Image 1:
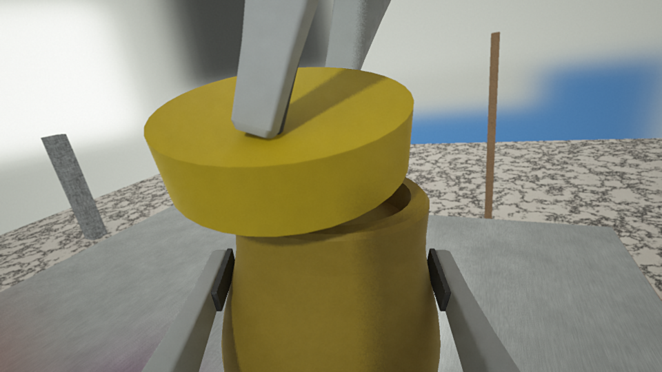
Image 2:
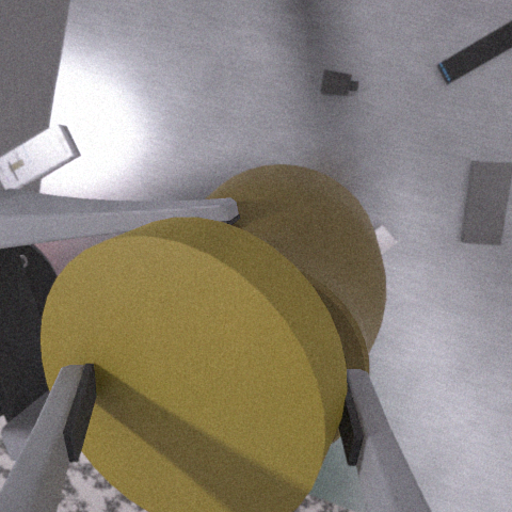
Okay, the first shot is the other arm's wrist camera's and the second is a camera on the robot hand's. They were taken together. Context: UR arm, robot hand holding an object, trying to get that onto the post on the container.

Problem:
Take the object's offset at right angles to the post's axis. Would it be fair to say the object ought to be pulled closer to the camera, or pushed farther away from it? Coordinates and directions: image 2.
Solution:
pushed
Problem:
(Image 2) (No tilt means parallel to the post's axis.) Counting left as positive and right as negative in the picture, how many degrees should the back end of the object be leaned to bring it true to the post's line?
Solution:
-14°
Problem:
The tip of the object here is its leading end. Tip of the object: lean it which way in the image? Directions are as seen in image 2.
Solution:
Left
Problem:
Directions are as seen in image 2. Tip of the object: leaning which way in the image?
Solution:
Right
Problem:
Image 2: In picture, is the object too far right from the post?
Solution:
No
